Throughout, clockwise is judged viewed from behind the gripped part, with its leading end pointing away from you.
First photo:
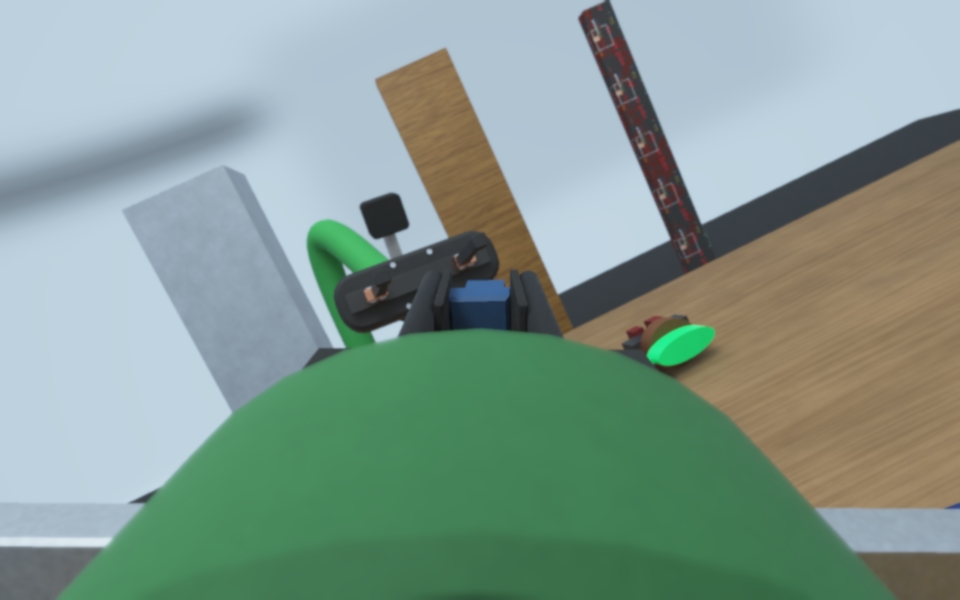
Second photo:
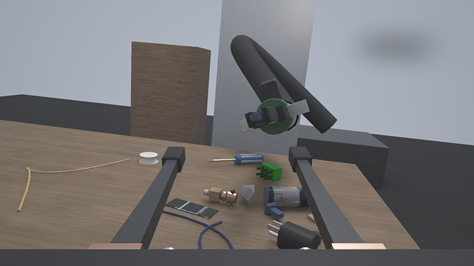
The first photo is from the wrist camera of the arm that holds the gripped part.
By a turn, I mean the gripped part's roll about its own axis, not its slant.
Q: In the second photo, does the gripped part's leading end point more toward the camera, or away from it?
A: toward
